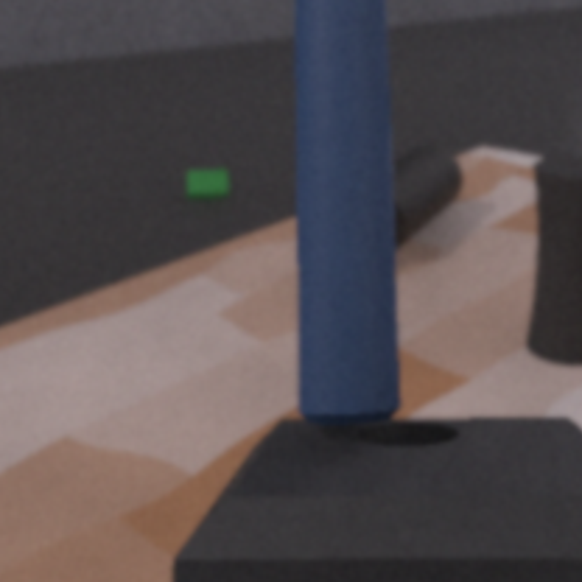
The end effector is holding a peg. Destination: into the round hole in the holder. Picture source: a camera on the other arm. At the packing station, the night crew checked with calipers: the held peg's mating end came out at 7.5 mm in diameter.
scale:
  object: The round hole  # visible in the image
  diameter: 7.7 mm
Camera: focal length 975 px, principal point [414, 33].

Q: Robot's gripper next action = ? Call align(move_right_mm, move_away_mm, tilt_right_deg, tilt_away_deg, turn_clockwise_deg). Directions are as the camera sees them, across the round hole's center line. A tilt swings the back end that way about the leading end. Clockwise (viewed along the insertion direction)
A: align(4.1, -0.4, 2, -6, 0)
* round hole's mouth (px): [407, 433]
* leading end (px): [350, 420]
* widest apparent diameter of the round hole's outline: 106 px
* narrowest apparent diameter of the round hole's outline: 24 px
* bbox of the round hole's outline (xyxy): [354, 422, 460, 446]
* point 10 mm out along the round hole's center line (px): [406, 290]
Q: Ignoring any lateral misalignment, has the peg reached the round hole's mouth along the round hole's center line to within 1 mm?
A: yes
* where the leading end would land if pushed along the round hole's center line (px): [350, 433]
